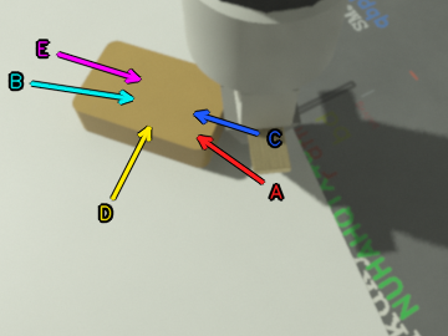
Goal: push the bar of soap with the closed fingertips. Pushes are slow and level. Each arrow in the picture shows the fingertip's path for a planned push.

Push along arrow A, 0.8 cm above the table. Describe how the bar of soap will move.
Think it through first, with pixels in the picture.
The push goes from (262, 182) to (199, 137).
In the picture, it goes mostly left.
The center of mass is at (157, 102).
The push's line passes through the center of mass.
Pushing left, through the center of mass, slides it with almost no turn.
Answer: It slides along with almost no turn.
